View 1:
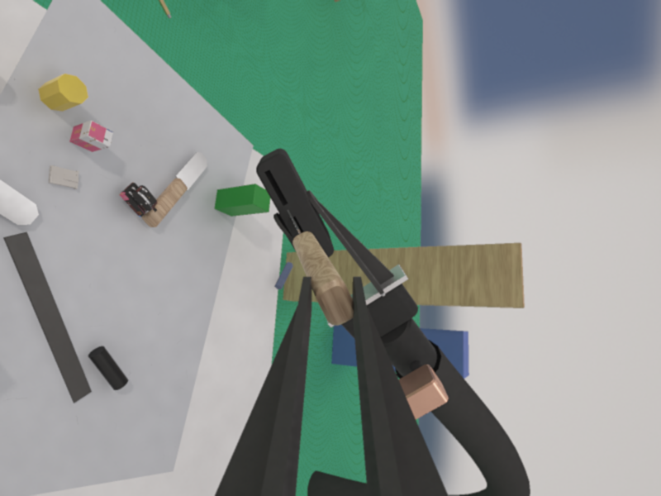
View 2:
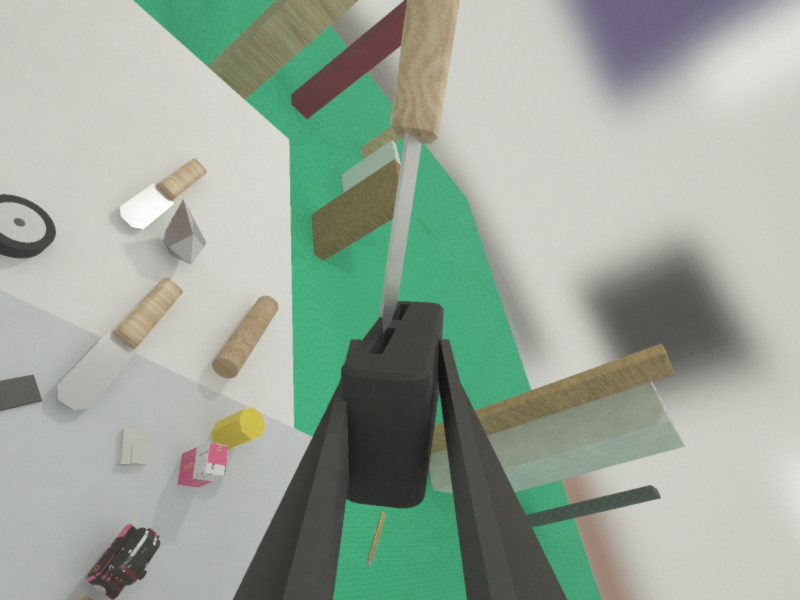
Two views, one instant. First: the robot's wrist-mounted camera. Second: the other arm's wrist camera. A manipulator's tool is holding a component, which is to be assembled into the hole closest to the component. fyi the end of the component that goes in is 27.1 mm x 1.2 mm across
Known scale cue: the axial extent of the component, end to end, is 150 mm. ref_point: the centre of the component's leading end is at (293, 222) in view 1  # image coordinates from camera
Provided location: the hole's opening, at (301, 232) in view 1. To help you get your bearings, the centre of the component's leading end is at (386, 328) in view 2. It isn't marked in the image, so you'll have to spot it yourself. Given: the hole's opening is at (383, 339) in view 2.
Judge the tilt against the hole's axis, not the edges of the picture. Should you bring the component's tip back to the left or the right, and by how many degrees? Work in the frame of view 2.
The right, 7°
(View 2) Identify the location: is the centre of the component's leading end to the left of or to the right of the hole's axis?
right
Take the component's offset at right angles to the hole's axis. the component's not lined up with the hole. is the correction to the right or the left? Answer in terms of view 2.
to the left
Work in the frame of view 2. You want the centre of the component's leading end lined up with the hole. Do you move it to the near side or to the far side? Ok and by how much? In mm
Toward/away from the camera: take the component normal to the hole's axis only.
near side, 11.4 mm
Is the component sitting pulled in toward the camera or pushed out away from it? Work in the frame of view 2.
Pushed out away from the camera, 11.4 mm.
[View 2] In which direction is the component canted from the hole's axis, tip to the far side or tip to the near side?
far side
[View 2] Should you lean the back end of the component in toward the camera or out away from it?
away
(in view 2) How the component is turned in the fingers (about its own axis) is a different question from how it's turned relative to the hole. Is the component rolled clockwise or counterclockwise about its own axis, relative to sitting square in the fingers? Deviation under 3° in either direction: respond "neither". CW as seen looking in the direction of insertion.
counterclockwise
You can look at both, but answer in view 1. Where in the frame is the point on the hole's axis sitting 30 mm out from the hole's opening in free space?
(302, 245)
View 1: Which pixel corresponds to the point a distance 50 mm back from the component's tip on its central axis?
(303, 239)
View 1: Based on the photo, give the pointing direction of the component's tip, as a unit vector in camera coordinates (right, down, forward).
[-0.22, -0.31, 0.92]
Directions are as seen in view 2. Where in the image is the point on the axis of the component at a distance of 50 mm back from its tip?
(406, 191)
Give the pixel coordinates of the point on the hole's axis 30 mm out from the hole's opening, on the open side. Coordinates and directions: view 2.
(385, 253)
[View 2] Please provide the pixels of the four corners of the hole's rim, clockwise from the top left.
(384, 327), (396, 328), (382, 354), (368, 353)
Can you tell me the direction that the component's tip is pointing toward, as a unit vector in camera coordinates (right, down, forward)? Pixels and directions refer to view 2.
[-0.15, 0.96, 0.24]
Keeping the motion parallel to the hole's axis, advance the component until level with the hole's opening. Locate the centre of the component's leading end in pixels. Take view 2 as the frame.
(386, 330)
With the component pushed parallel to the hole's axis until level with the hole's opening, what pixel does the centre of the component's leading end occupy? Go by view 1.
(293, 221)
